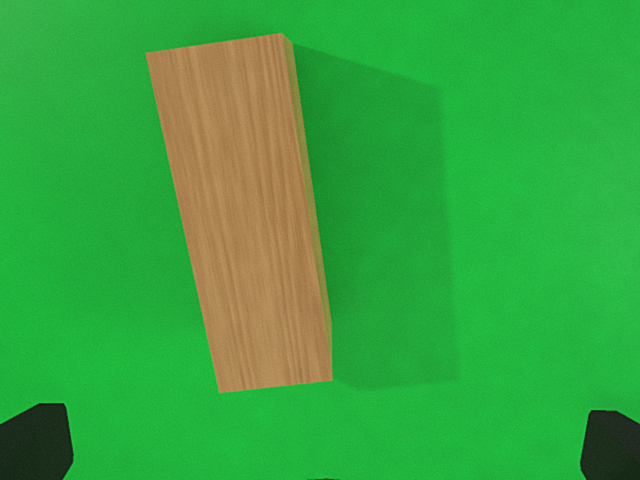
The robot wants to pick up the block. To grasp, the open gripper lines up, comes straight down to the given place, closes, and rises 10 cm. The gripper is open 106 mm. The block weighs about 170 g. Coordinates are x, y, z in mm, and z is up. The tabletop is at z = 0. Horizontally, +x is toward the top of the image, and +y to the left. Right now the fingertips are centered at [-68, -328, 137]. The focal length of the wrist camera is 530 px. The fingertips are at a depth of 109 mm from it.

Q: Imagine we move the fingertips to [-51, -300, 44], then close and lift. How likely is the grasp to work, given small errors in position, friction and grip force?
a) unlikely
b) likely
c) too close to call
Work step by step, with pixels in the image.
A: Open fingertips: [105, 227] and [396, 230]
Their height above the table: 44 mm
Way in: clear.
The fingers overlap it by 6 mm from their tips.
Width at the pads: 46 mm
Once gripped, the pads press on it about 10° from head-on.
Weight: about 170 g
Center of mass: [256, 213], 2 mm horizontally from the middle of where it's gripped
The pads can hold that.
Answer: b

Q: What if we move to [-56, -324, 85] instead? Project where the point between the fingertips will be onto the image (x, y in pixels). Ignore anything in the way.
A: [313, 284]

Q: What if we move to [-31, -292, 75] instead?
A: [206, 194]

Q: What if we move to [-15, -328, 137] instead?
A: [326, 180]

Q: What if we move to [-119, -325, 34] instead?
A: [319, 378]
